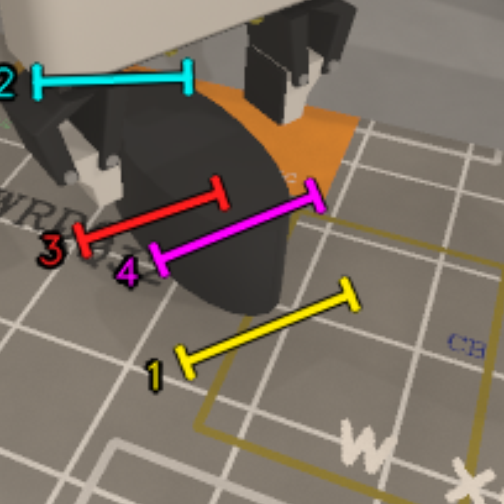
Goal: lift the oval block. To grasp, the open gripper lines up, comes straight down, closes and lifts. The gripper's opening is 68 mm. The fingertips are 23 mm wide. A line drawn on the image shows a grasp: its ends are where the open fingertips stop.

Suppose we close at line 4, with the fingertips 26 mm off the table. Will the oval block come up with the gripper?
Yes
